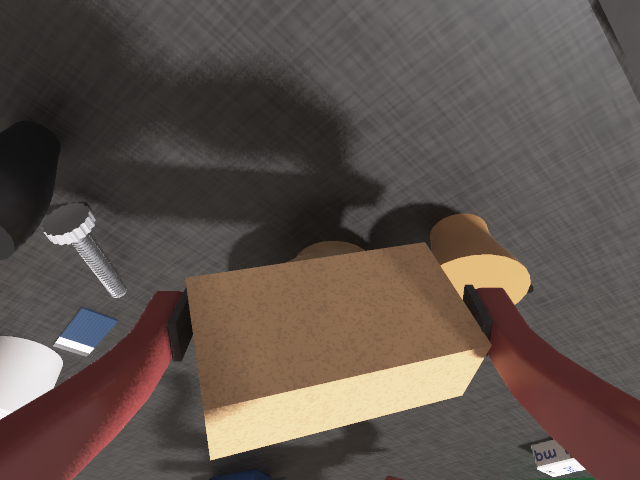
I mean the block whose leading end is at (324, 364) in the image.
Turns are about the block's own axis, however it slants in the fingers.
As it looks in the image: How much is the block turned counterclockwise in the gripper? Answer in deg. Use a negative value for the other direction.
17
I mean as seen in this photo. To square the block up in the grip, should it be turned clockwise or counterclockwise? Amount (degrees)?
17° clockwise
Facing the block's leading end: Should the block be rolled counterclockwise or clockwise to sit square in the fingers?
Counterclockwise
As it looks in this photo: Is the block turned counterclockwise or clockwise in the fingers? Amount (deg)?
17° counterclockwise
